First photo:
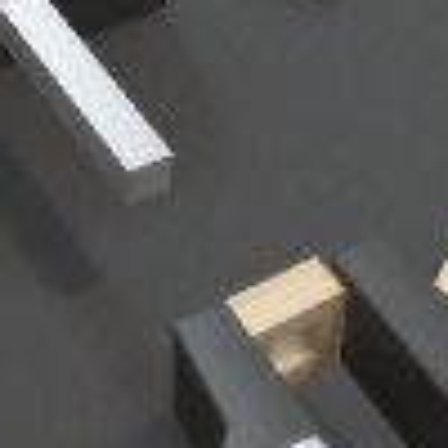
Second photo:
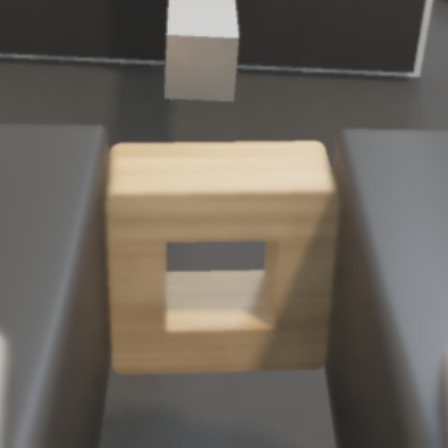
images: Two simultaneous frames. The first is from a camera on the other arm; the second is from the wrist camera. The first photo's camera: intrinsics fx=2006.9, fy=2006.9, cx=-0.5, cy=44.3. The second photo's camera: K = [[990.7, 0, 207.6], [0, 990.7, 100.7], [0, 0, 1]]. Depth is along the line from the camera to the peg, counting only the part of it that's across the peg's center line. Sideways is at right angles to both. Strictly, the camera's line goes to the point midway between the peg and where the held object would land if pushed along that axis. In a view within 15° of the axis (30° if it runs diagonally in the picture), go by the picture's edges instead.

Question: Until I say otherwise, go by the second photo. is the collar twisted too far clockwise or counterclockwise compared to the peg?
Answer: counterclockwise

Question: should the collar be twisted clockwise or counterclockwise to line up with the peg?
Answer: clockwise

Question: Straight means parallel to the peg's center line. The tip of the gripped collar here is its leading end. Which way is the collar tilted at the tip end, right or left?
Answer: Left

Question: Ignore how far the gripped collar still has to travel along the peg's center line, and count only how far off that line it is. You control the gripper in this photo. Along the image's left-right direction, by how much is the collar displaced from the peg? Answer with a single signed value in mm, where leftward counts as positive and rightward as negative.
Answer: -0.9 mm
